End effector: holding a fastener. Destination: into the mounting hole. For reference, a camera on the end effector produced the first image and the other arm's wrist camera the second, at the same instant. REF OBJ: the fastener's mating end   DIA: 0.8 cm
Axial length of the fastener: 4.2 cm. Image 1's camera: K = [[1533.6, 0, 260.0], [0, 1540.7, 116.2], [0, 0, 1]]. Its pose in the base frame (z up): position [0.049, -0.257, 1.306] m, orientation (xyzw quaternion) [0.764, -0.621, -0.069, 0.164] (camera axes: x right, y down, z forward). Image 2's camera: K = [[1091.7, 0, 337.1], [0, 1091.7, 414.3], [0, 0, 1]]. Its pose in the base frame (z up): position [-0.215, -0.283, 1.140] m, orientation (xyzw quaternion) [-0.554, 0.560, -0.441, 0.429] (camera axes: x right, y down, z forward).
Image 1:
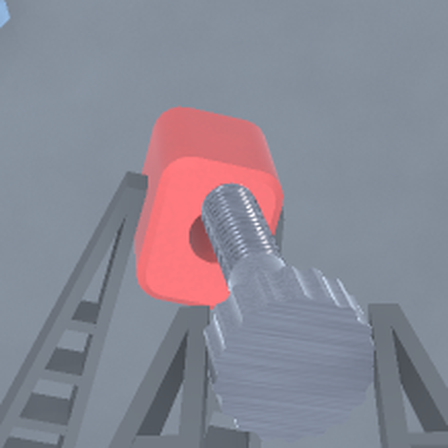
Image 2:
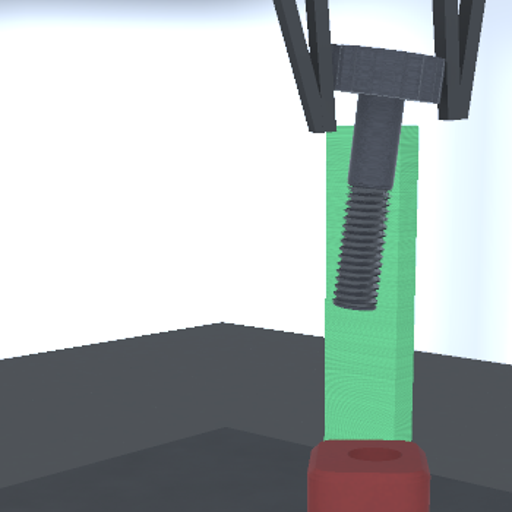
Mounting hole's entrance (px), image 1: (218, 236)
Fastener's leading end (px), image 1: (228, 208)
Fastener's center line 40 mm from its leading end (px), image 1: (292, 361)
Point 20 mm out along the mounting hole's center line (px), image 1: (229, 290)
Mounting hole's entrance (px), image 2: (374, 454)
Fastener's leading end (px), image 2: (354, 306)
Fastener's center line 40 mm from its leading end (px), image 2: (385, 64)
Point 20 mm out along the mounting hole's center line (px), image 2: (377, 333)
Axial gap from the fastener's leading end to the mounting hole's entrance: 22.8 mm
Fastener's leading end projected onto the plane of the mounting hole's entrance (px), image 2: (352, 435)
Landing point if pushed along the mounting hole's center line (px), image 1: (215, 152)

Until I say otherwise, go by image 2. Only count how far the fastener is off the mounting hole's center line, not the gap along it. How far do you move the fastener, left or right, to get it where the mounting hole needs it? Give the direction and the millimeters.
3.8 mm right

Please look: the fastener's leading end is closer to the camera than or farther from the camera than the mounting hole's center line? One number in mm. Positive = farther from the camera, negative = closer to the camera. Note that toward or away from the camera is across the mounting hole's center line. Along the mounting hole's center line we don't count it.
13.1

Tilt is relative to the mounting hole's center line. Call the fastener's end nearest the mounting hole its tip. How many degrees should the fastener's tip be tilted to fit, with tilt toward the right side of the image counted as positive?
7°

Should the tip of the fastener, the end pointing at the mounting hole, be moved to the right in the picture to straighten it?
Yes

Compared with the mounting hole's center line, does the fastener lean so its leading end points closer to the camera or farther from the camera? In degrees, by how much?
Farther, 3°

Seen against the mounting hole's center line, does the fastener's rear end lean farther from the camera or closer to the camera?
Closer
